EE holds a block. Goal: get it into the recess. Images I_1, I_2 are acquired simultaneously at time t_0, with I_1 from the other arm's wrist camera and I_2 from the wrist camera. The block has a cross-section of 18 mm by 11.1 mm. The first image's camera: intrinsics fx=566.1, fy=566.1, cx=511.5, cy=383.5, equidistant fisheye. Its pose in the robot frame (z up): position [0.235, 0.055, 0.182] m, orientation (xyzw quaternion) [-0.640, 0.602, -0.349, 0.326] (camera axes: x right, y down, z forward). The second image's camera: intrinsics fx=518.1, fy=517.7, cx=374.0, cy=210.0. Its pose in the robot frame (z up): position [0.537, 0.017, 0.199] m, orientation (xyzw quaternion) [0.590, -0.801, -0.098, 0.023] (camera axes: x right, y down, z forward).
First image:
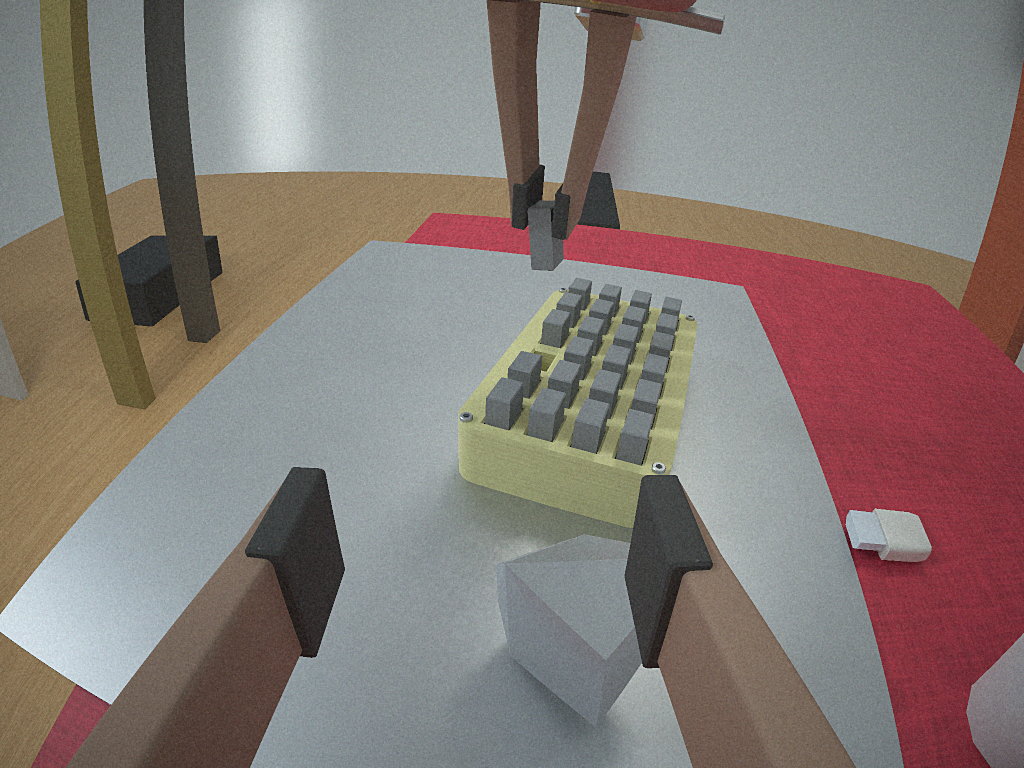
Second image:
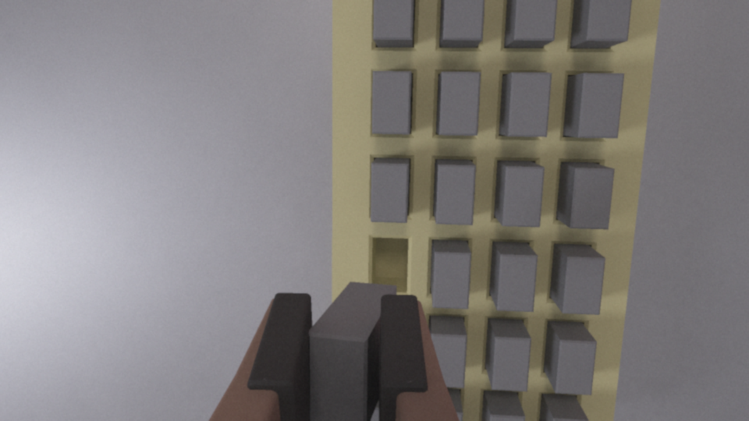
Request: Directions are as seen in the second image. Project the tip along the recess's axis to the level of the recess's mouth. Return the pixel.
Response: (385, 258)
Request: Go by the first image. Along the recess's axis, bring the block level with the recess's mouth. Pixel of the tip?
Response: (539, 356)
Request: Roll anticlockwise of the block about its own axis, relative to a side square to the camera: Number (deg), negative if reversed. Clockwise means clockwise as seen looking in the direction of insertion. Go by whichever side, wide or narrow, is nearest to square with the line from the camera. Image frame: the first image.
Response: -18
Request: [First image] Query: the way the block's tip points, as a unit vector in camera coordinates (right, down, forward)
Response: [0.07, 0.86, 0.50]
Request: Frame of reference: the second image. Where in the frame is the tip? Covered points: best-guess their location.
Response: (373, 319)
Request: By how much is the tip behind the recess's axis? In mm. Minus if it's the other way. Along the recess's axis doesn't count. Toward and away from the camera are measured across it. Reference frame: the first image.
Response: 2.8
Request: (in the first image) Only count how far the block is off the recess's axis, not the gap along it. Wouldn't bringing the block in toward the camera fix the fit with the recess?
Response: Yes
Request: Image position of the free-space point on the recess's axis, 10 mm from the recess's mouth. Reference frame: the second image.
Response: (388, 275)
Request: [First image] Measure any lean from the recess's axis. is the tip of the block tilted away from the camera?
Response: no
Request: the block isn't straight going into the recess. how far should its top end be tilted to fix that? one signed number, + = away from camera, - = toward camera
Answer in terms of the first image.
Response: -2°
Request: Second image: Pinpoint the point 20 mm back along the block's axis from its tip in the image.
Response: (351, 357)
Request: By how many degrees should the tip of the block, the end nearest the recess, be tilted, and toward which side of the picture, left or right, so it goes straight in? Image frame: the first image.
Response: 8° to the left
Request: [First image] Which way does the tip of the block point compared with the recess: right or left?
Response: Right
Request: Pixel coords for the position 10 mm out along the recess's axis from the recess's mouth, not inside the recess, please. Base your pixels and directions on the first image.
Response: (542, 342)
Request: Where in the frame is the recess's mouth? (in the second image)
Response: (389, 266)
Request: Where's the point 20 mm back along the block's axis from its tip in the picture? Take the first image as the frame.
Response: (545, 225)
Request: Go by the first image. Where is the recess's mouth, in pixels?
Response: (540, 359)
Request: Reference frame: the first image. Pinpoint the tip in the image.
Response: (548, 264)
